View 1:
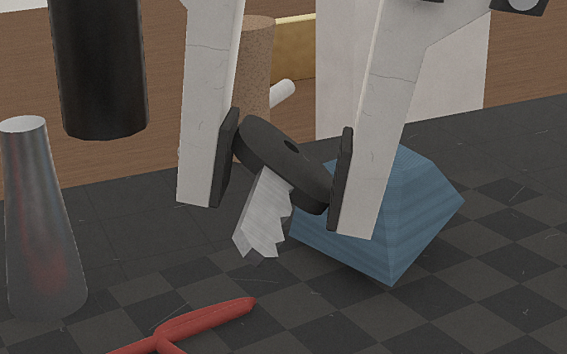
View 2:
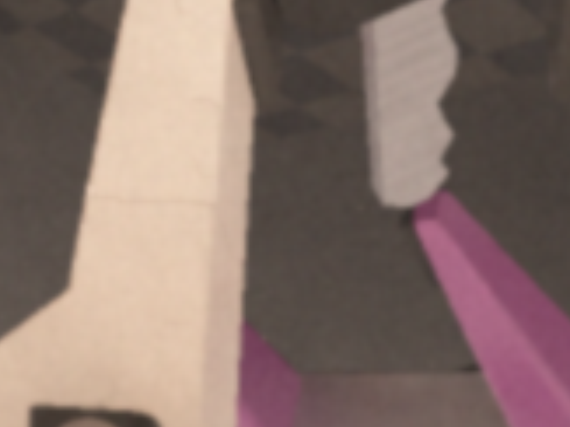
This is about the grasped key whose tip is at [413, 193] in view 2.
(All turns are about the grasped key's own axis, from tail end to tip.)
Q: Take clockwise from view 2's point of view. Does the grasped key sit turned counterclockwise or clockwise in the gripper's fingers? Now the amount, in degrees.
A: counterclockwise, 28 deg

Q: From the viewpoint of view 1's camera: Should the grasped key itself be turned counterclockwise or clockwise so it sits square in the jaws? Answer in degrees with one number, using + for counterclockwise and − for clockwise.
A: 28

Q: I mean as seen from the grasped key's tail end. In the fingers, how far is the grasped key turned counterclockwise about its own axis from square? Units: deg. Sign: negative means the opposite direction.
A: 28
